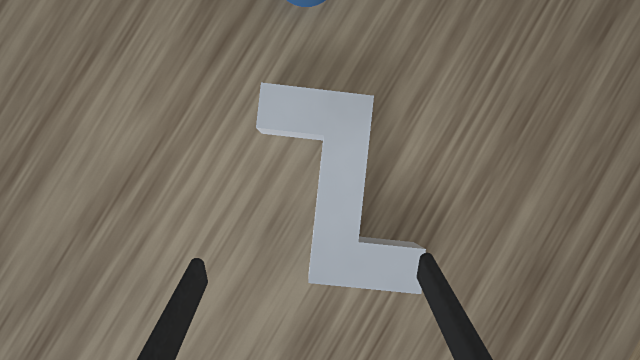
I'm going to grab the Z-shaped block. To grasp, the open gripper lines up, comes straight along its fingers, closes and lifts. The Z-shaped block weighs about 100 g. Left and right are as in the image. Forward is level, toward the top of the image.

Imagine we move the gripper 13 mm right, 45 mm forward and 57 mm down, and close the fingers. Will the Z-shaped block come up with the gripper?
Yes.

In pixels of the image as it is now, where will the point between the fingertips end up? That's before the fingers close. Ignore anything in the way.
(333, 168)

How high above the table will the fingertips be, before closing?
18 mm
